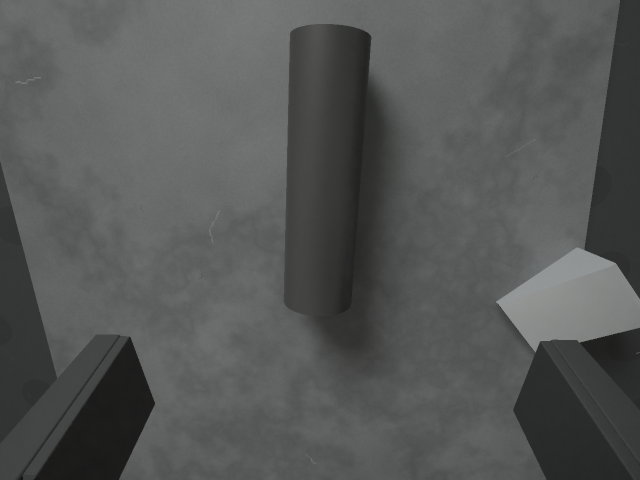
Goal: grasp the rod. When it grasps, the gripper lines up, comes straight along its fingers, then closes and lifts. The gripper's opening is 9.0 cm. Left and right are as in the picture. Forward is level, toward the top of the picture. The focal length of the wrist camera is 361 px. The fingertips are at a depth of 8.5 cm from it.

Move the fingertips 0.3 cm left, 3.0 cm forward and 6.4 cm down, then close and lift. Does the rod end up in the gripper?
Yes

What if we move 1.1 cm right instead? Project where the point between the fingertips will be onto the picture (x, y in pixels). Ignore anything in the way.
(379, 374)
